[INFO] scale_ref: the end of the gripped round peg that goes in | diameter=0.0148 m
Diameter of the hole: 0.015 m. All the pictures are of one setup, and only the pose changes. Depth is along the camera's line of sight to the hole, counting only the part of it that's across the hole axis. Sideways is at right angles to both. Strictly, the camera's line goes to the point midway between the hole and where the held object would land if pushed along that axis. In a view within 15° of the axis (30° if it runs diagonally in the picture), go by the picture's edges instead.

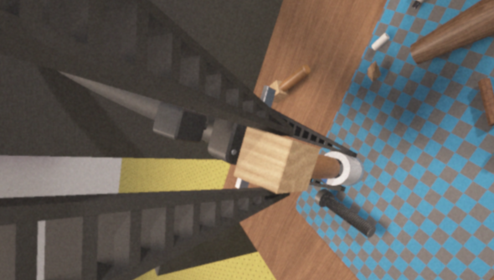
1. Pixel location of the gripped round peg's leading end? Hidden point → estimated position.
(329,168)
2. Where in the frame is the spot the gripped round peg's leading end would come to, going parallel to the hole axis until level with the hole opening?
(333,168)
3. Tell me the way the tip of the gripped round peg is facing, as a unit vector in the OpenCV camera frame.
[0.39, -0.01, 0.92]

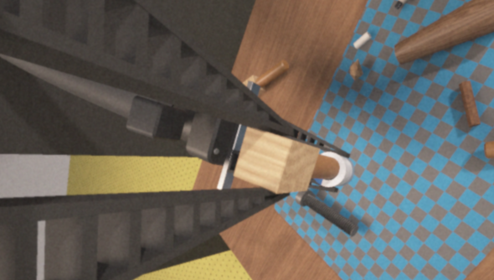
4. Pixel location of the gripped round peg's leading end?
(329,168)
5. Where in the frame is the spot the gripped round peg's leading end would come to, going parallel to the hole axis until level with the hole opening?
(330,168)
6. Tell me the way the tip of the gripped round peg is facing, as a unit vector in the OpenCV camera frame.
[0.39, -0.01, 0.92]

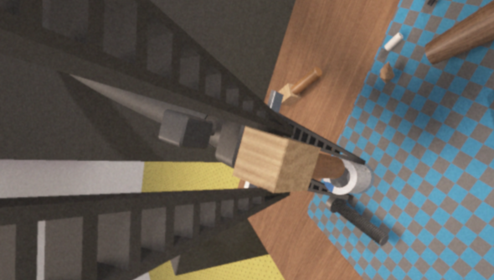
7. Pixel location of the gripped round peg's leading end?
(334,167)
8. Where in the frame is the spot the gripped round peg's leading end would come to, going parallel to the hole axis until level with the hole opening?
(335,167)
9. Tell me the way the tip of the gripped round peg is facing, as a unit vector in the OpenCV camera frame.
[0.44, -0.01, 0.90]

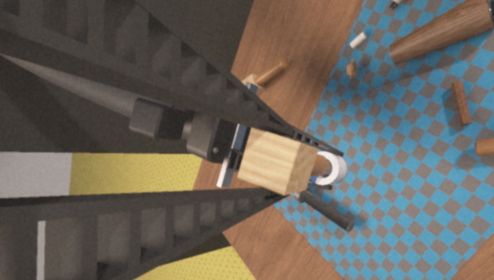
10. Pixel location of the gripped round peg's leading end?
(319,165)
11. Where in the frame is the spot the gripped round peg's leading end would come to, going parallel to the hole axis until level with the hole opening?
(321,165)
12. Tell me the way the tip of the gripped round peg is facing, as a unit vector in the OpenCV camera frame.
[0.28, -0.04, 0.96]

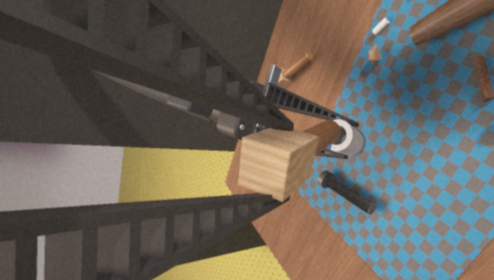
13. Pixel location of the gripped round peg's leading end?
(330,130)
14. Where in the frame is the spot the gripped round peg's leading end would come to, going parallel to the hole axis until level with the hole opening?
(341,136)
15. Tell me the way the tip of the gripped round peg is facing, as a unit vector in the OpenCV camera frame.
[0.39, -0.33, 0.86]

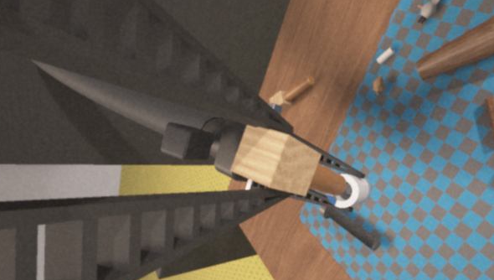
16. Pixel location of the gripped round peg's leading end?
(336,185)
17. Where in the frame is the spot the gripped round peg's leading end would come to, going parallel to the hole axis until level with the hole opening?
(341,184)
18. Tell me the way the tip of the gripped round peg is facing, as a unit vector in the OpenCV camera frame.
[0.46, 0.14, 0.88]

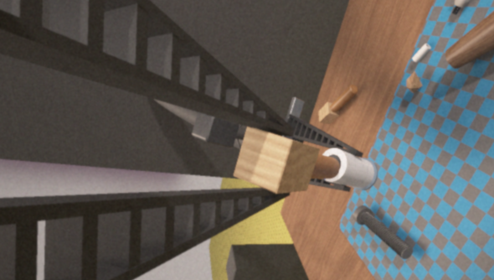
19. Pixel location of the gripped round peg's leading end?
(329,168)
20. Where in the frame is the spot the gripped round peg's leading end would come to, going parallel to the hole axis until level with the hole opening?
(334,169)
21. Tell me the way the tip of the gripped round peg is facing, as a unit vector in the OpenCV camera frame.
[0.39, -0.01, 0.92]

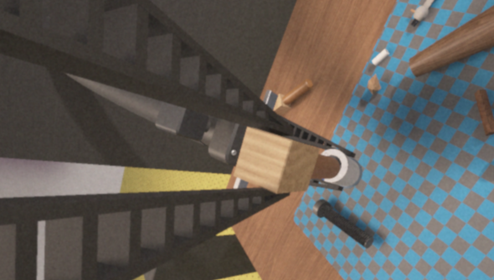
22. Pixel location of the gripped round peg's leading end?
(329,168)
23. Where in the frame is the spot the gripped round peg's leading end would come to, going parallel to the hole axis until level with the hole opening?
(333,169)
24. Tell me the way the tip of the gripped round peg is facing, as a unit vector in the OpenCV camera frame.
[0.39, -0.01, 0.92]
